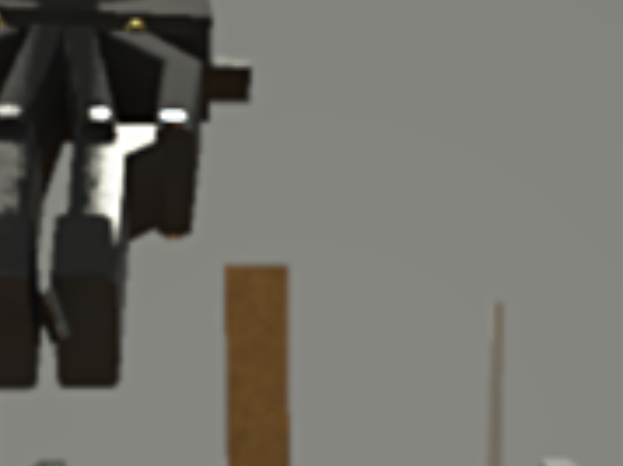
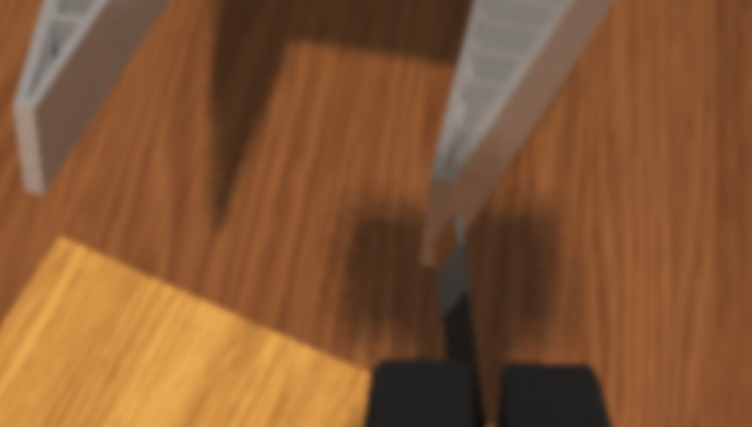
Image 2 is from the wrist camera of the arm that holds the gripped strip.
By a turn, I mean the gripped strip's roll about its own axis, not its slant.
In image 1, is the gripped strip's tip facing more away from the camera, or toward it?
toward

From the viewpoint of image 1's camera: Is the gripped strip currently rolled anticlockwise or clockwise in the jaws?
anticlockwise

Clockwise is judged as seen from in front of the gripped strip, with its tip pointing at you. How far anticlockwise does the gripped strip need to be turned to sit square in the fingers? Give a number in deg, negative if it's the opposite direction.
-18.3

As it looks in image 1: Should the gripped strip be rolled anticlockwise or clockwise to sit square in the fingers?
clockwise

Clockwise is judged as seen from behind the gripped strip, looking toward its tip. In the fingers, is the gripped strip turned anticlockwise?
no
